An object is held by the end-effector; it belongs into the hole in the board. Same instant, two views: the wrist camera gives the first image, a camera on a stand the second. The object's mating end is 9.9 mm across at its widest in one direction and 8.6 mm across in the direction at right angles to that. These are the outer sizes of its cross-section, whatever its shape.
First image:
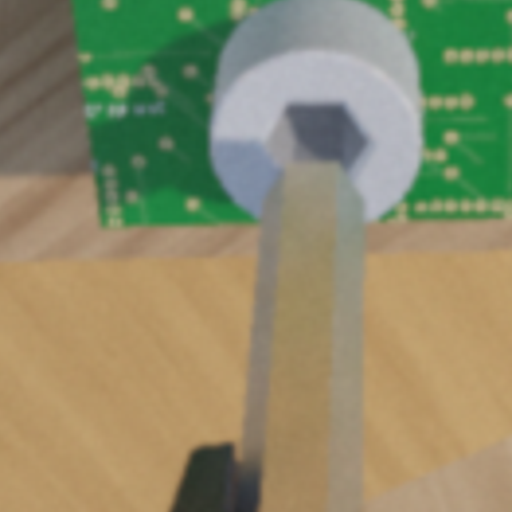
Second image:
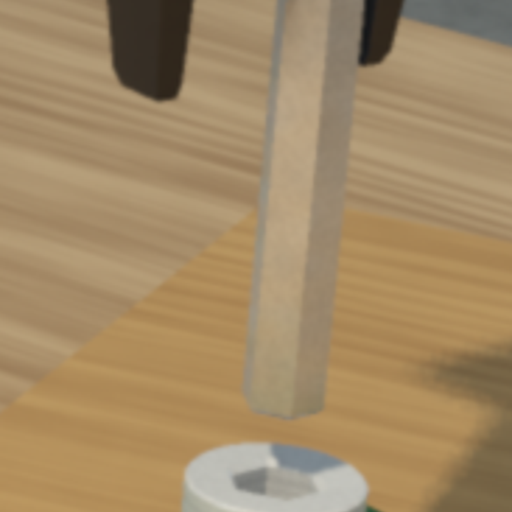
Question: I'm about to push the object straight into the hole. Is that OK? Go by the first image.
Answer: Yes. It's lined up and straight, so slide it straight in.

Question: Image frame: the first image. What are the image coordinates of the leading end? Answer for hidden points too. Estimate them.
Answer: (313, 197)

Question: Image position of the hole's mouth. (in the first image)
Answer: (315, 147)

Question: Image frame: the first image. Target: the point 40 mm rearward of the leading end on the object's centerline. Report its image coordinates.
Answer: (301, 461)

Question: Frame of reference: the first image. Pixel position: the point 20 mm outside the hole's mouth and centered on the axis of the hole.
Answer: (311, 258)

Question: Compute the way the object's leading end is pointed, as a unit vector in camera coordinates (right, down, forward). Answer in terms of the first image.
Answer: [-0.01, -0.59, 0.81]

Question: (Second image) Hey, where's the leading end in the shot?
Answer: (282, 405)

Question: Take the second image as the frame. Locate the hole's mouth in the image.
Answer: (276, 478)

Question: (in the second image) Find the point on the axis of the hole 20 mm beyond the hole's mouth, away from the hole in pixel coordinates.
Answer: (291, 317)

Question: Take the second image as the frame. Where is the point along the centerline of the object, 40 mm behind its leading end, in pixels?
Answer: (313, 70)

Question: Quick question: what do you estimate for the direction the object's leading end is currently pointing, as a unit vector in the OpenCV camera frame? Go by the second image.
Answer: [-0.12, 0.90, 0.42]

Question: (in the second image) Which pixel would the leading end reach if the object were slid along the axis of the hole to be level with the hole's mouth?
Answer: (275, 477)

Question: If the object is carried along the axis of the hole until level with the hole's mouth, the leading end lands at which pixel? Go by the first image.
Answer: (315, 148)
